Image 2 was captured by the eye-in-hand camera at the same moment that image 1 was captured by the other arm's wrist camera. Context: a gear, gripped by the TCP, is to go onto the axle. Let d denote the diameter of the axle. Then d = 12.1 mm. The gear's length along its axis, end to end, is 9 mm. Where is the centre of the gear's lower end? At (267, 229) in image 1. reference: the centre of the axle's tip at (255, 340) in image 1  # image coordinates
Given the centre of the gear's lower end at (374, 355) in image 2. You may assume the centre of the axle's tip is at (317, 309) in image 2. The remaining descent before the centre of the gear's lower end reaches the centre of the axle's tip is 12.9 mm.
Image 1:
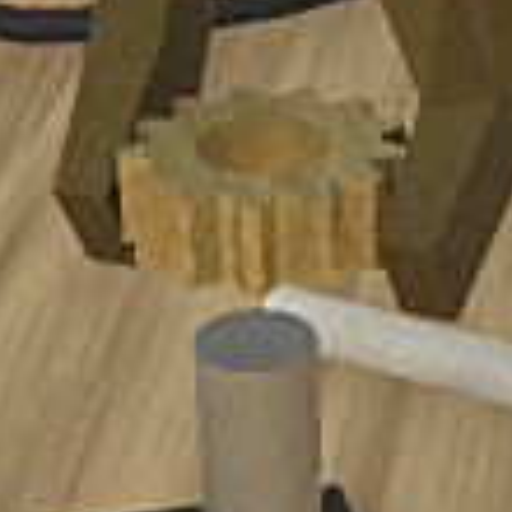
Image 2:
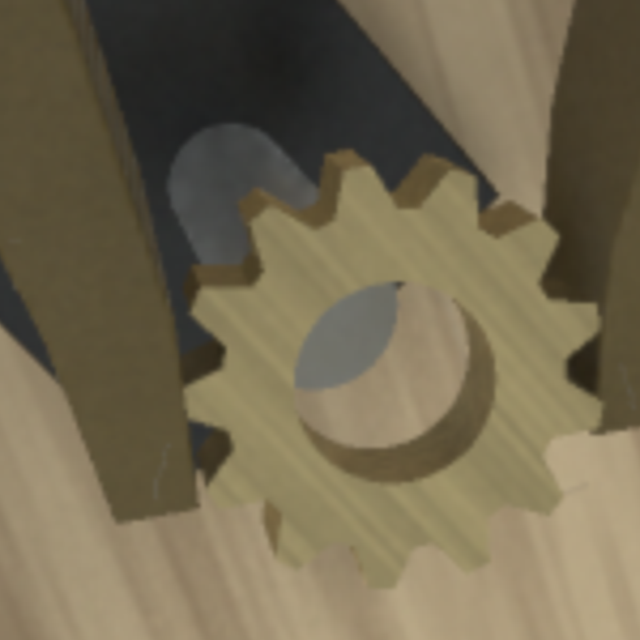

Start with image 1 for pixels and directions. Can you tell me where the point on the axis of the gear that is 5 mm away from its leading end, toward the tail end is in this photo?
(265, 182)
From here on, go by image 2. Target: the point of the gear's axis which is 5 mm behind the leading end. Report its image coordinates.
(385, 370)
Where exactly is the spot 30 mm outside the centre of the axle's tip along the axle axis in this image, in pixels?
(397, 424)
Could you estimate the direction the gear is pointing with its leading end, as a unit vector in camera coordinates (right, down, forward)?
[-0.16, -0.32, 0.93]
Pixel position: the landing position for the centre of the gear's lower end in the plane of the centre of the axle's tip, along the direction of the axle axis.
(341, 311)
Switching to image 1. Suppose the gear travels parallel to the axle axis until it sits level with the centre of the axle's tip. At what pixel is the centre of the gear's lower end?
(271, 345)
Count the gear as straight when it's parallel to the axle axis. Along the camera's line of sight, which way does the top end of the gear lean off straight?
Away from the camera
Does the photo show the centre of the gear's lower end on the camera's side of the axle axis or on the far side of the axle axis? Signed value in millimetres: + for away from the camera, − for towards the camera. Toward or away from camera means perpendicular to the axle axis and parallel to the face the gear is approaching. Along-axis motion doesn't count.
-1.1
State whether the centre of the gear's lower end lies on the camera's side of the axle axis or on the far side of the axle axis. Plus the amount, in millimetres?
1.1 mm to the camera's side
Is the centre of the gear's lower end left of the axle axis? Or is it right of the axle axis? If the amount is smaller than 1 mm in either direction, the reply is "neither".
right
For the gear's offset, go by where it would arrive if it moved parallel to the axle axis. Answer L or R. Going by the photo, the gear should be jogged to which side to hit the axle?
L
